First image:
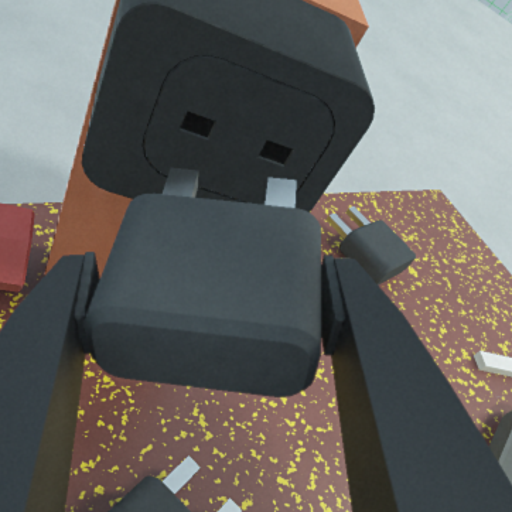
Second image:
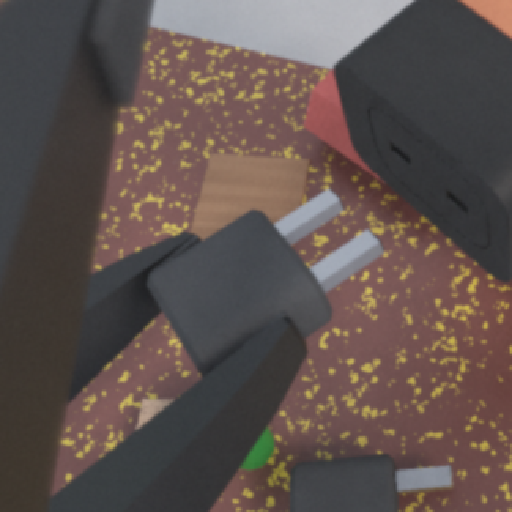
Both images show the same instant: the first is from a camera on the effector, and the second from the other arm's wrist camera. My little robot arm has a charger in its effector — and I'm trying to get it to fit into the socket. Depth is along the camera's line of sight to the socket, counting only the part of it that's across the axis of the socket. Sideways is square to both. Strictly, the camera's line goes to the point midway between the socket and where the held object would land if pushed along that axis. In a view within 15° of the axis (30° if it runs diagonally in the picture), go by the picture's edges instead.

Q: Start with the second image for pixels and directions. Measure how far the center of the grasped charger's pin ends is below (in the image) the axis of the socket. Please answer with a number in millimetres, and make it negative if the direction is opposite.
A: -4.6
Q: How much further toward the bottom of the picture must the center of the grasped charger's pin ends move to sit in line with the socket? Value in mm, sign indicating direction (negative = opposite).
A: +4.6
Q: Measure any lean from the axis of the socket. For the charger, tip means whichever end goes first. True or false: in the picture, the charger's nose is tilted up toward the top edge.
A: False
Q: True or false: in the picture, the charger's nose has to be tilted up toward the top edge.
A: True
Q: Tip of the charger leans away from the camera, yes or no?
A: No
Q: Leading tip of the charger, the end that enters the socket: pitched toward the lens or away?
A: Toward the lens
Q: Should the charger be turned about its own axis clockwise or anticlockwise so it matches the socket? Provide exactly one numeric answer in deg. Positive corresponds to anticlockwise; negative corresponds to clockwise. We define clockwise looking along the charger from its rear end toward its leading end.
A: -20.7
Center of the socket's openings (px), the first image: x=237, y=139
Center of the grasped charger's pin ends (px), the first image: x=232, y=180
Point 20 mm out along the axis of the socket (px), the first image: x=240, y=189
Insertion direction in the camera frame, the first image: [-0.01, -0.78, 0.63]
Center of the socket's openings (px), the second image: x=428, y=178
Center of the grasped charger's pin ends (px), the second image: x=357, y=218
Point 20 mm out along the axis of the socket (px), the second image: x=374, y=227
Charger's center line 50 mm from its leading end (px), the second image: x=188, y=331
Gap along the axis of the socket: 22.3 mm
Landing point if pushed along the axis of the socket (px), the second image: x=418, y=164
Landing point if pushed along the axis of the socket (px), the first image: x=230, y=124
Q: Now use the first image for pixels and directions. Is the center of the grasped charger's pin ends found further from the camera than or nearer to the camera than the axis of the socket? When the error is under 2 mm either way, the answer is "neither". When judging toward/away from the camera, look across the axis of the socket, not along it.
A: Nearer
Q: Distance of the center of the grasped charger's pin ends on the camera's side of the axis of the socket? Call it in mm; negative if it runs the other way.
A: +4.6
